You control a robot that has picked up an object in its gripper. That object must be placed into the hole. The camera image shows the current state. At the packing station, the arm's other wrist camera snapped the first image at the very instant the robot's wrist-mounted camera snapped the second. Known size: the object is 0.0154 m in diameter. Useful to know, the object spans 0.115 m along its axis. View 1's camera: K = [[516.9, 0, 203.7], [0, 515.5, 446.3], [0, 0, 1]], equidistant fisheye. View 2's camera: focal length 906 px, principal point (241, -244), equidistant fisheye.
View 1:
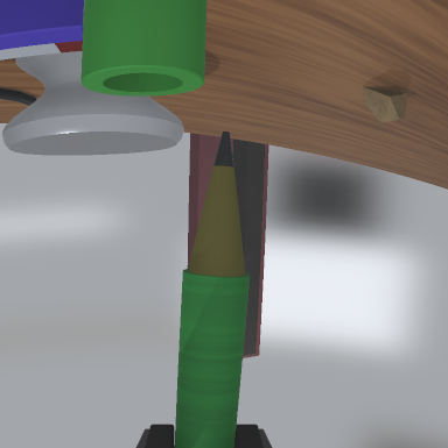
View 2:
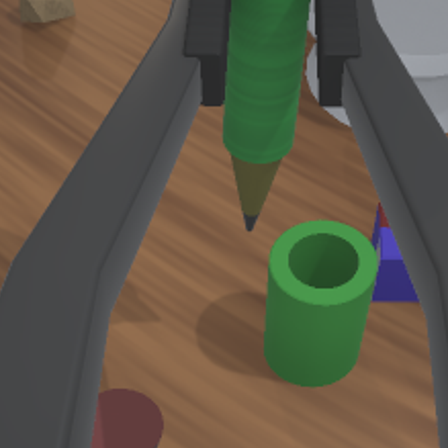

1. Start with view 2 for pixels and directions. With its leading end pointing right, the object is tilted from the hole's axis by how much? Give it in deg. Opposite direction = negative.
-2

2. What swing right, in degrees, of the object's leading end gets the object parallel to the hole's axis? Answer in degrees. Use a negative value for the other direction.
2

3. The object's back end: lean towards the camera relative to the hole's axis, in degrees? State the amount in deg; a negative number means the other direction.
-1
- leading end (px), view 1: (226, 132)
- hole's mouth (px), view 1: (142, 83)
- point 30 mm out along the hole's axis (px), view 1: (140, 210)
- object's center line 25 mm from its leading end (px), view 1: (218, 239)
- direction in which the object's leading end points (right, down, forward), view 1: [0.06, -0.89, -0.45]
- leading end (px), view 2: (249, 229)
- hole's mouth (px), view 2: (323, 260)
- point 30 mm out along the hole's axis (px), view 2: (333, 186)
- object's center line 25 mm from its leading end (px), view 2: (255, 161)
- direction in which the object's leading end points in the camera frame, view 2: [-0.05, 0.93, 0.37]
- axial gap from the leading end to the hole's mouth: 11 mm
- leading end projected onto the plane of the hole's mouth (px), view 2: (248, 255)
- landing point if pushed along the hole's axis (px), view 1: (227, 84)
